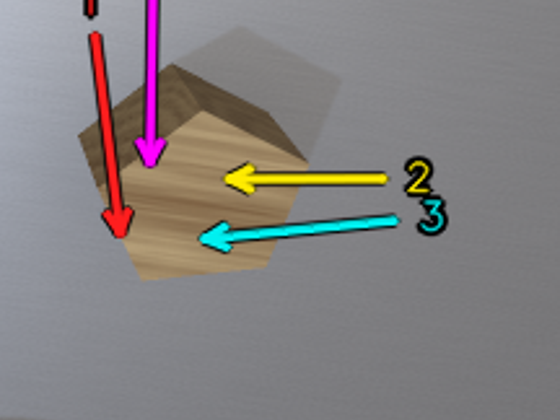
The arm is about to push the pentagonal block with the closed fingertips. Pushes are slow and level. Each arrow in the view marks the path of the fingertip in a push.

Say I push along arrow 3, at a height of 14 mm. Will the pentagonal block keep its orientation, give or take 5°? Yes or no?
No
